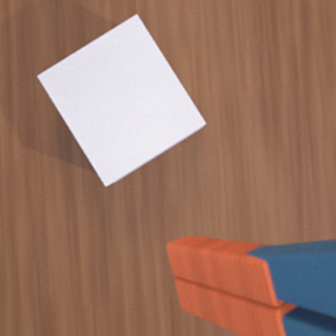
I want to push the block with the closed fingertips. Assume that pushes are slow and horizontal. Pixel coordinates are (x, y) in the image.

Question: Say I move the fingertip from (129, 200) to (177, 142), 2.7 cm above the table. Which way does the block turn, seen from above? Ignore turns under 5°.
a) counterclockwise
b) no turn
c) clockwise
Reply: a
